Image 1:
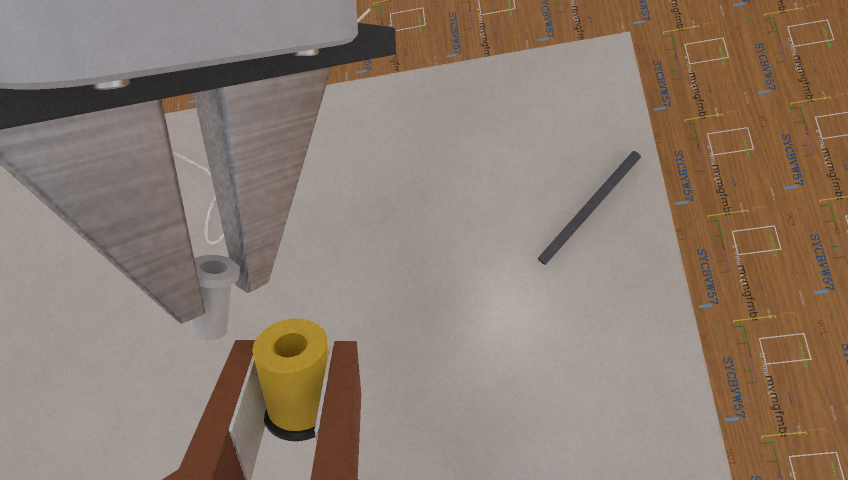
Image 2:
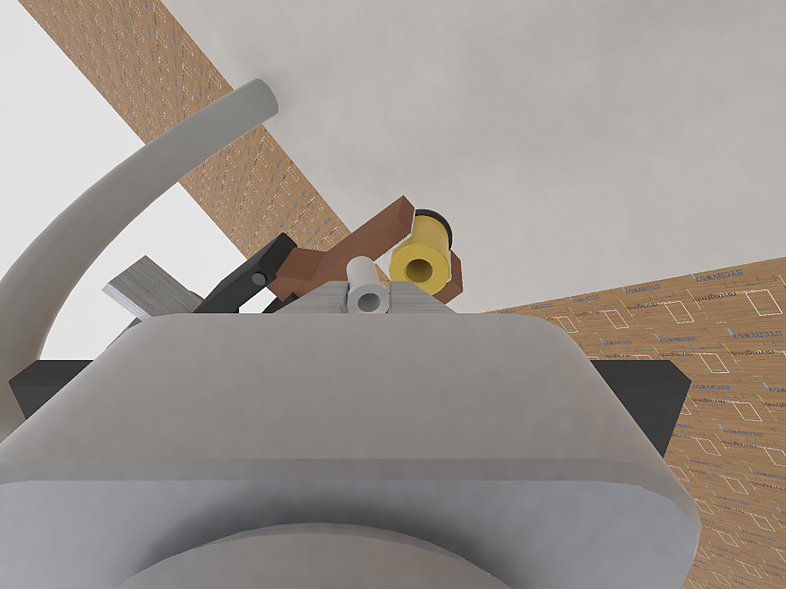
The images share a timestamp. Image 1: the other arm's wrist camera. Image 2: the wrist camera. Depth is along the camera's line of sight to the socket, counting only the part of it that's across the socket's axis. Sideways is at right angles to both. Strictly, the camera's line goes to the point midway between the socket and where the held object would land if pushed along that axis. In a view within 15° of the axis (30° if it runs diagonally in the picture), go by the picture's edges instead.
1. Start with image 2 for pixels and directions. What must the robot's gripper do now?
Tilt the gripped spacer's rear end 16.1 degrees left, pivoting on its tip. Shift the gripped spacer 16.7 mm right and 3.8 mm farther from the camera. Then push it straight in.
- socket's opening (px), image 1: x=290, y=343
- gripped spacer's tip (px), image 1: x=209, y=329
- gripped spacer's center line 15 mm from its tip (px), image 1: x=213, y=273
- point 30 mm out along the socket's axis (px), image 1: x=272, y=249
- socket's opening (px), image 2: x=419, y=272
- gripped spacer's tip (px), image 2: x=360, y=268
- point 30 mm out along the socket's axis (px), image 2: x=414, y=329
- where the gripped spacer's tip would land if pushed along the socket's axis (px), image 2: x=367, y=250
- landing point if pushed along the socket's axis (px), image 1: x=220, y=365
